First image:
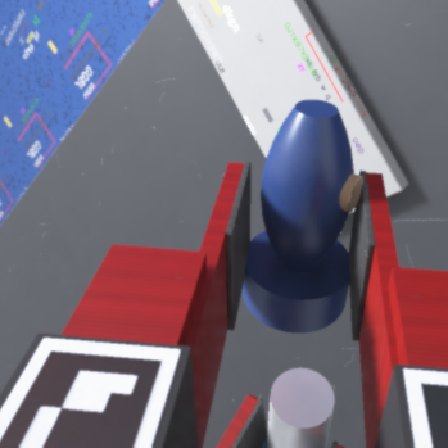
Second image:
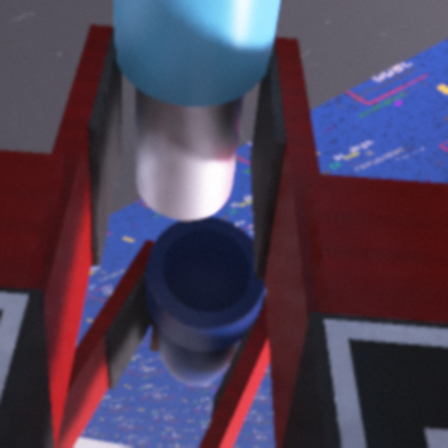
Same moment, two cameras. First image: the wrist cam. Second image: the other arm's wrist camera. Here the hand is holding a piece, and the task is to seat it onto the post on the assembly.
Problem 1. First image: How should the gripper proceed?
Move the piece 0.43 cm to the right and 0.36 cm toward the viewer. Then guide it straight on.
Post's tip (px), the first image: (302, 396)
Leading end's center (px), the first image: (294, 291)
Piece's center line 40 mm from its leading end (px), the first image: (314, 125)
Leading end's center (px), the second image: (206, 268)
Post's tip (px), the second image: (184, 177)
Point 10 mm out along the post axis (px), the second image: (181, 213)
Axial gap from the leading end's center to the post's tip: 2.96 cm
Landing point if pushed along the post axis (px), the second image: (218, 171)
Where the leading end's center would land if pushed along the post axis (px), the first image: (286, 380)
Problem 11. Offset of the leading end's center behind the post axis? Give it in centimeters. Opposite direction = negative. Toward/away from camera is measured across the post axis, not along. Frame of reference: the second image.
0.18
